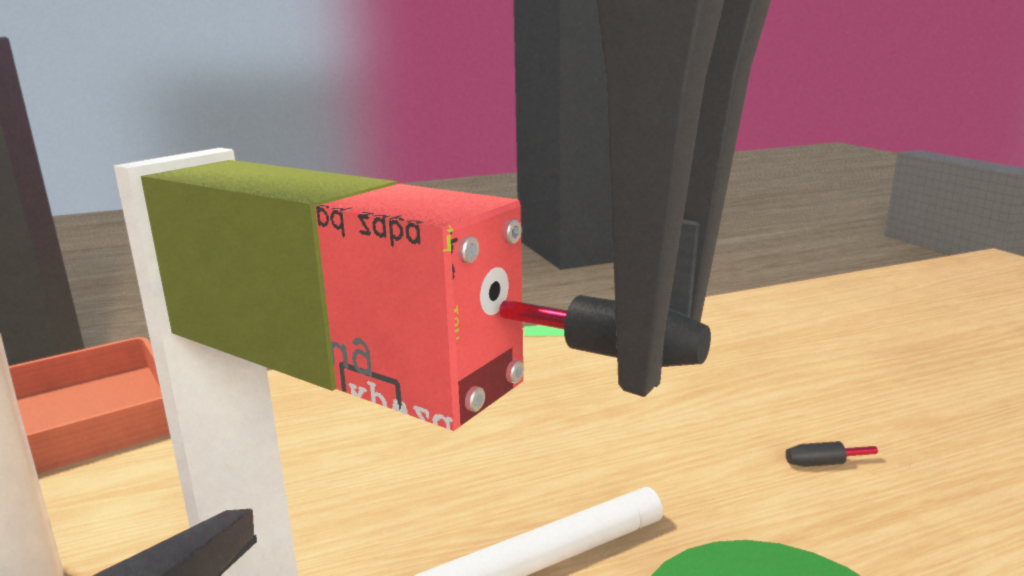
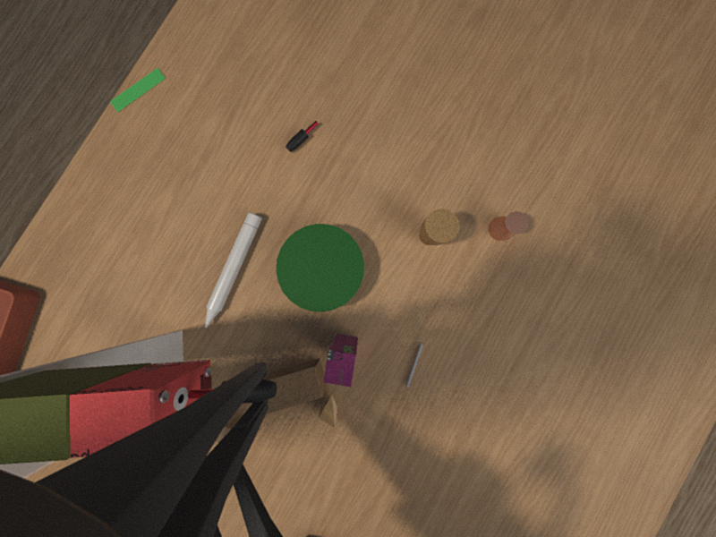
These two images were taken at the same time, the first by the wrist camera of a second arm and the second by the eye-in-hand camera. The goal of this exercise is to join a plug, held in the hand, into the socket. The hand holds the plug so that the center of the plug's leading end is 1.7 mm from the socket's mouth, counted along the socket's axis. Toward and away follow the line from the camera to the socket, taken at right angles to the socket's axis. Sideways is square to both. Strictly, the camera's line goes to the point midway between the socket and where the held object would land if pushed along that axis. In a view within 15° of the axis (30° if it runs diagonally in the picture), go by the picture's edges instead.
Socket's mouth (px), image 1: (494, 291)
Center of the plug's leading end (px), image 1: (502, 308)
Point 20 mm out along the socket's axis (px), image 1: (577, 309)
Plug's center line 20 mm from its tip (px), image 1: (586, 323)
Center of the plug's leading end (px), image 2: (189, 394)
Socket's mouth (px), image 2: (181, 398)
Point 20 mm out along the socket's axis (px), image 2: (221, 396)
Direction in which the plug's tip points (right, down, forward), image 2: [-0.99, 0.09, 0.06]
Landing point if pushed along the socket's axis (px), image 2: (186, 394)
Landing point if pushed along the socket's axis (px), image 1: (496, 307)
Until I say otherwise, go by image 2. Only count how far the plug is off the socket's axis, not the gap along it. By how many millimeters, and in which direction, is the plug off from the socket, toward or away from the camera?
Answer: 3.4 mm away from the camera
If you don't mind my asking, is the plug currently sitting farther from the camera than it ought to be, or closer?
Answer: farther
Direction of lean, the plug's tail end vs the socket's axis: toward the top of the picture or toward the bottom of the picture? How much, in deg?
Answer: 1 degree down
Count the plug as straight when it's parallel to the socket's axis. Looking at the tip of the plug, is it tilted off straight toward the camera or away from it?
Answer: Away
